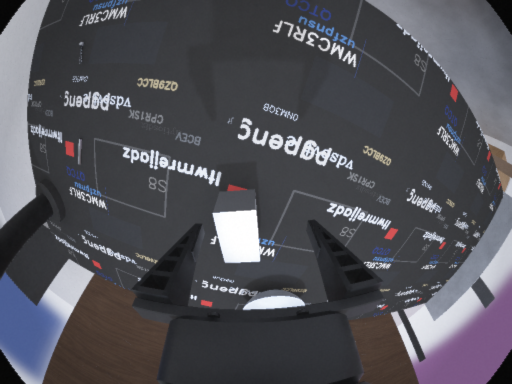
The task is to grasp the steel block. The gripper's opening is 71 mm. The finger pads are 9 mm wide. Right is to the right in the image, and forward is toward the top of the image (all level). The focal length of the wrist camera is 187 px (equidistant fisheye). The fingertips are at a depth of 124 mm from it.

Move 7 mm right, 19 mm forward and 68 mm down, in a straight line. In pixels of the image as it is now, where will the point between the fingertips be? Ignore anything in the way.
(261, 166)

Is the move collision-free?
Yes.
